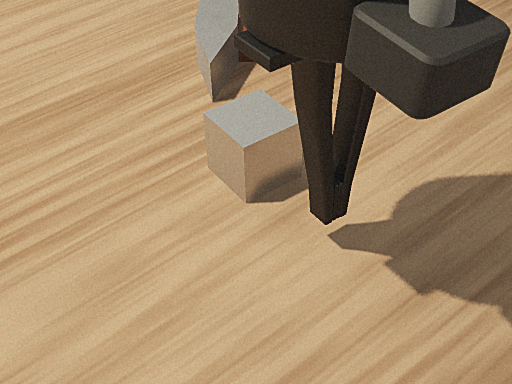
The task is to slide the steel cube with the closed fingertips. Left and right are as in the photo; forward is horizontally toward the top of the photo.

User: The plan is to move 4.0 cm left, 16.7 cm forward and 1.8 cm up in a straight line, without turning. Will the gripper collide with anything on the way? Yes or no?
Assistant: Yes
